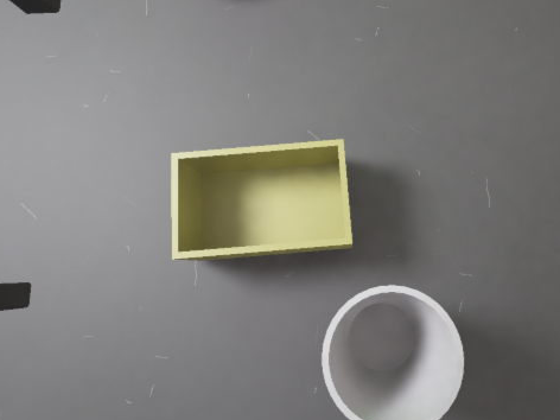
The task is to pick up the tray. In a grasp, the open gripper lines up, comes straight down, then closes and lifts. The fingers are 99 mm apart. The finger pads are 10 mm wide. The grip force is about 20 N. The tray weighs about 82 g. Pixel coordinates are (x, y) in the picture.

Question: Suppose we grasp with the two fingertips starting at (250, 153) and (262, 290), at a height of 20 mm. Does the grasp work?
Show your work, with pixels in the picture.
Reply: Way in: clear.
The fingers overlap it by 30 mm from their tips.
Width at the pads: 69 mm
Once gripped, the pads press on it head-on.
Weight: about 82 g
Center of mass: (268, 204), 10 mm horizontally from the middle of where it's gripped
The pads can hold that.
Answer: Yes
